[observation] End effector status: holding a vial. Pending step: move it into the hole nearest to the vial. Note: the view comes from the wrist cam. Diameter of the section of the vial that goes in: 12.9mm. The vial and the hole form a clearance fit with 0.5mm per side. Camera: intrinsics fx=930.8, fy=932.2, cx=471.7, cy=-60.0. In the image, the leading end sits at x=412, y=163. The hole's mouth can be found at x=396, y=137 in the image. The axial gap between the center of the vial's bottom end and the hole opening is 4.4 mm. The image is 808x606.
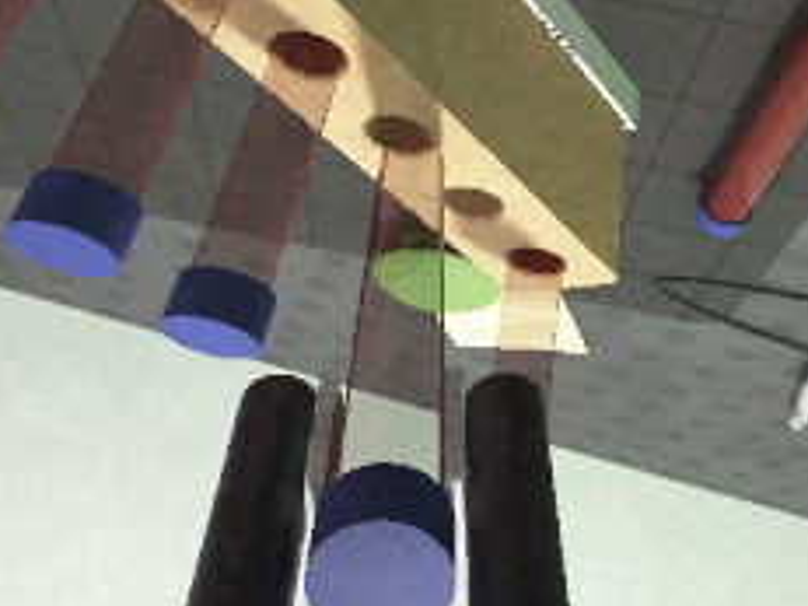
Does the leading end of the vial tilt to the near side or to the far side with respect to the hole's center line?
Far side
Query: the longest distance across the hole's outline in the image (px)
69
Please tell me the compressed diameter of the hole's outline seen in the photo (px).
36
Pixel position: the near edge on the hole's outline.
x=400, y=119
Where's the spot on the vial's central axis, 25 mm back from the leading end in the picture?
x=407, y=230
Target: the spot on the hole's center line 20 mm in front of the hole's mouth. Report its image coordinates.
x=373, y=229
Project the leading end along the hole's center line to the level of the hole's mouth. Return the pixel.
x=417, y=144
